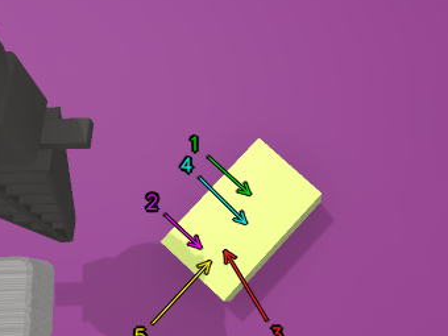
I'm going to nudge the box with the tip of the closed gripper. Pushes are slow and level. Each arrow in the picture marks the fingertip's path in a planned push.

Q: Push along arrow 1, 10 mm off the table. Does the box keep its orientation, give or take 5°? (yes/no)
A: no
